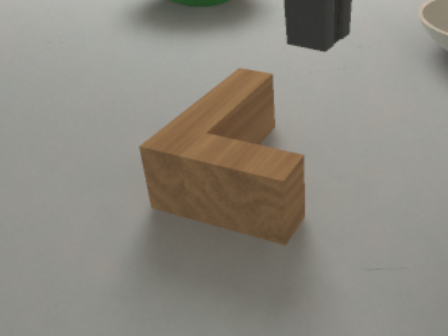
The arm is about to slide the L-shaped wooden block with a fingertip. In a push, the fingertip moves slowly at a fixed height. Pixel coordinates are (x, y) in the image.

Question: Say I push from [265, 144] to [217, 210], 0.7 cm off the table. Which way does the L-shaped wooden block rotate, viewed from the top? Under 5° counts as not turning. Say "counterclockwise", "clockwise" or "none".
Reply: clockwise

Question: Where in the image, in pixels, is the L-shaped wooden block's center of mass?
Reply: [225, 152]

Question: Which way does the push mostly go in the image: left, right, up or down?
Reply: down
